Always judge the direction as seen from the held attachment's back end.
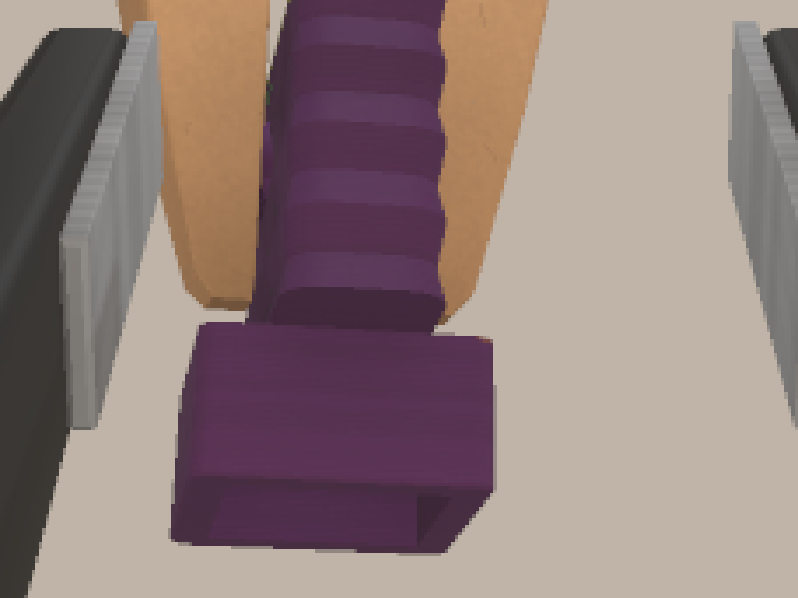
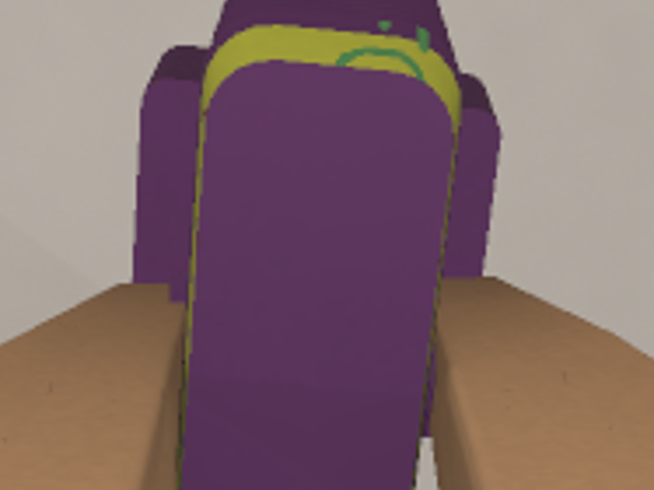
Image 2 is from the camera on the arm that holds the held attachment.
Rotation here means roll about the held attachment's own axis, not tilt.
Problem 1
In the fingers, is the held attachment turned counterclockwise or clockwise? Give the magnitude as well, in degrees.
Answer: Clockwise, 6.2°
